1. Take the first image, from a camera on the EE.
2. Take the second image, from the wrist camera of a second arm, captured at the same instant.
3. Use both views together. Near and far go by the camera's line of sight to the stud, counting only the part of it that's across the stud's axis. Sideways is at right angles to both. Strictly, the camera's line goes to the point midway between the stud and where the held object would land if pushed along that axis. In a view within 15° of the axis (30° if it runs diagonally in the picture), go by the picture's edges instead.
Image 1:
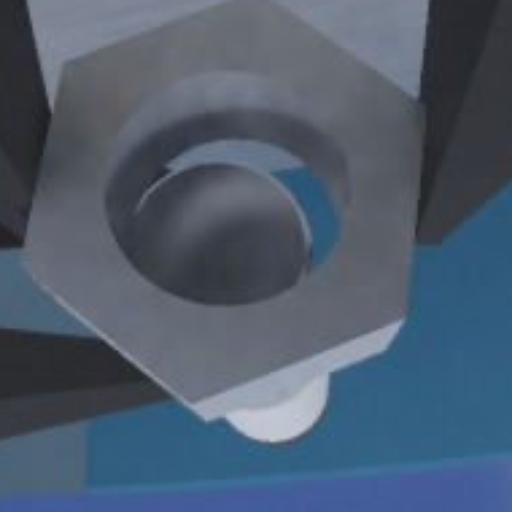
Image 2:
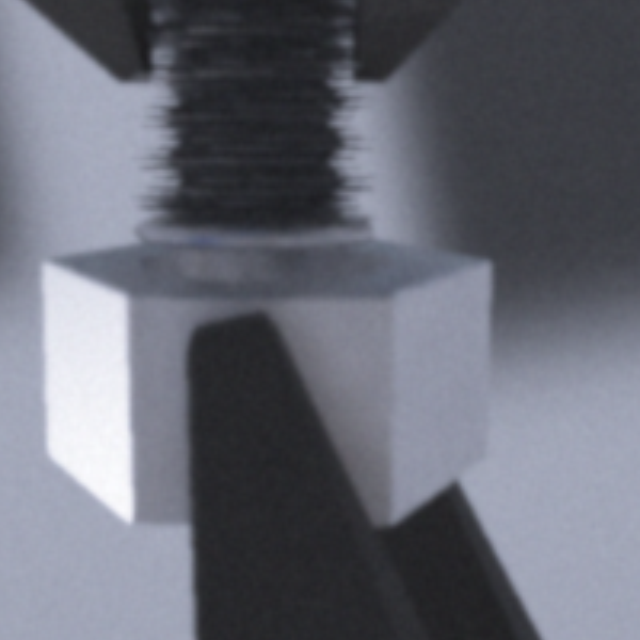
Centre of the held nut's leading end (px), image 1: (235,237)
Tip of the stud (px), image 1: (215,247)
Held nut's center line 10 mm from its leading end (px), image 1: (230,208)
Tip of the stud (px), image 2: (254,241)
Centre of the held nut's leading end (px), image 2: (266,261)
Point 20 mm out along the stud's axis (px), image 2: (255,481)
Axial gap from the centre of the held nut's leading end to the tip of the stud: 0.0019 m
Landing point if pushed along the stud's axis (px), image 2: (266,238)
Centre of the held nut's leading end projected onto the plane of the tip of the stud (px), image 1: (236,242)

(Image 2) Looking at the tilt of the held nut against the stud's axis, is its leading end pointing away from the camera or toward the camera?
Toward

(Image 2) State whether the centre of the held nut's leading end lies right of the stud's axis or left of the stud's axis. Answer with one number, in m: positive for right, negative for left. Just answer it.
0.0009

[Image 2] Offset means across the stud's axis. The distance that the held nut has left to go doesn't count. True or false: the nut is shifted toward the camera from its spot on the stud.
False

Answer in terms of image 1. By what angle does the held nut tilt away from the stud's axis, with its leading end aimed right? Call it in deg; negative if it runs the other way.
-2.1

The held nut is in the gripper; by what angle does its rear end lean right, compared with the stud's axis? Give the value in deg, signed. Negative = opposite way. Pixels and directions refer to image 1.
2.1
